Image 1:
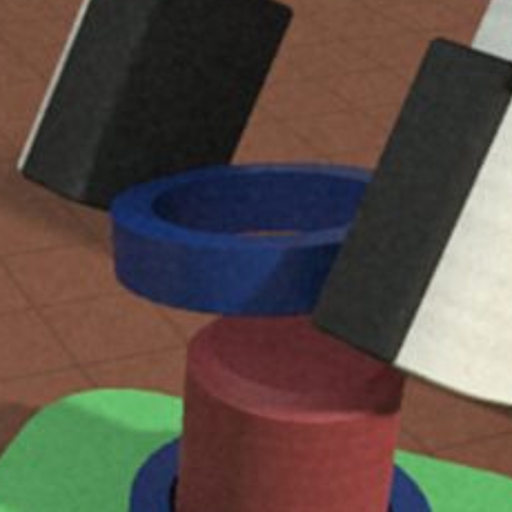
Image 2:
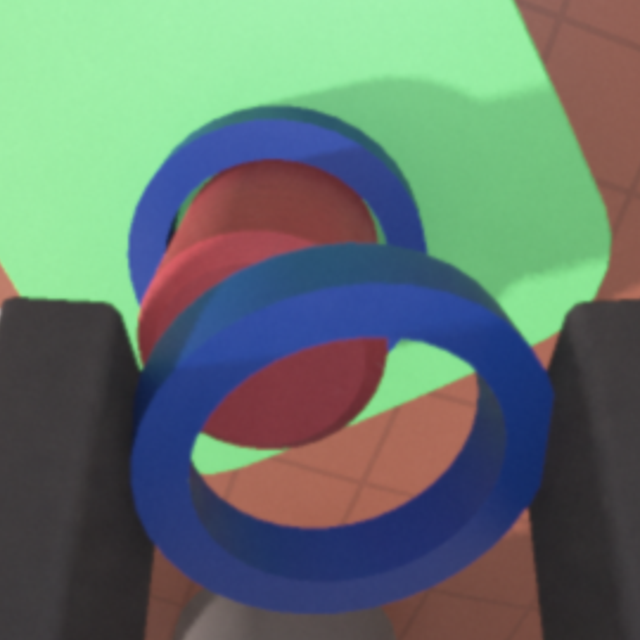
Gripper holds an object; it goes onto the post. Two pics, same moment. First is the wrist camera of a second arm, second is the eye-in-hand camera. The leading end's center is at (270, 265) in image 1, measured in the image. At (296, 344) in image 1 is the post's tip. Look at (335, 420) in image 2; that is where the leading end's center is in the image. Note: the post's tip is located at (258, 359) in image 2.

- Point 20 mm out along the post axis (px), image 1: (315, 159)
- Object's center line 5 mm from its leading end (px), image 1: (269, 217)
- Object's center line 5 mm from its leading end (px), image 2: (347, 458)
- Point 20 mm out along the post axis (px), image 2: (231, 509)
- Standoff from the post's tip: 5 mm
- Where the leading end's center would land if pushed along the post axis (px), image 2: (335, 385)
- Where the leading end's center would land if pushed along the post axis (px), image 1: (266, 311)

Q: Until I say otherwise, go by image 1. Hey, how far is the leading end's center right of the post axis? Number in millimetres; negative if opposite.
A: -3

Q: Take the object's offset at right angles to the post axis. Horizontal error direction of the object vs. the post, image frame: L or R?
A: L

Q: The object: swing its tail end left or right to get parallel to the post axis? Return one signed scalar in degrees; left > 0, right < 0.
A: -7

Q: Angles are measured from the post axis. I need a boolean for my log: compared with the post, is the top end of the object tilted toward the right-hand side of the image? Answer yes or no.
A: no

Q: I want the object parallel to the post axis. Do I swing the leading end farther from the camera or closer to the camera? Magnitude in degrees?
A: Farther, 10°

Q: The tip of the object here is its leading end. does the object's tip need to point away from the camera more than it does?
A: yes

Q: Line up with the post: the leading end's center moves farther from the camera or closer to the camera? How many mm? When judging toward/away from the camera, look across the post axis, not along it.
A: Closer, 6 mm

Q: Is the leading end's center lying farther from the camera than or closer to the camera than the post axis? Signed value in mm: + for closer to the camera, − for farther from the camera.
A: -6
